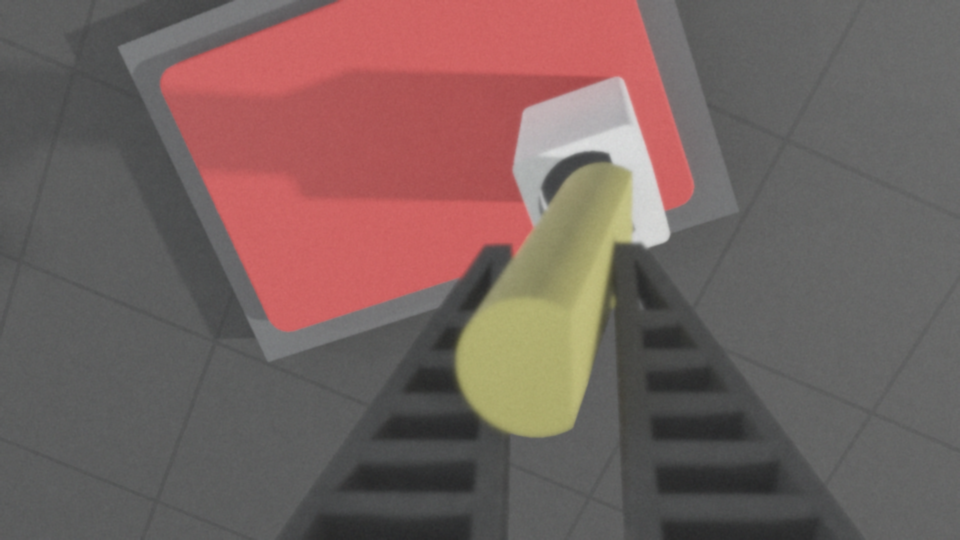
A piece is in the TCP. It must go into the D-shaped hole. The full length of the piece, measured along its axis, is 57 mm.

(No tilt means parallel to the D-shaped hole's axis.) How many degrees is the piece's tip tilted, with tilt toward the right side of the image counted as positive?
8°
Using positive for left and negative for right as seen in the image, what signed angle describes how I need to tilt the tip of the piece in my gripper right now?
8°
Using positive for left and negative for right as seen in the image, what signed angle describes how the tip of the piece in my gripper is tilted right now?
-8°
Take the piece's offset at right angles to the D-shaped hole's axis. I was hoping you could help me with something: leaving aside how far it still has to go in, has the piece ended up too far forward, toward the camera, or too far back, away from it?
back
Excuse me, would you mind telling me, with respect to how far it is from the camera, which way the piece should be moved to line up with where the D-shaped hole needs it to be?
Nearer the camera
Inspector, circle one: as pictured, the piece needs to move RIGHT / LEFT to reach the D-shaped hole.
Left
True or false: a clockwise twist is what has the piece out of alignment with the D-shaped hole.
True
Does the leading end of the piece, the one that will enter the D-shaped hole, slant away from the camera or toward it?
away
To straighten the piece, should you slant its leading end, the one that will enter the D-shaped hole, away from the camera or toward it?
toward
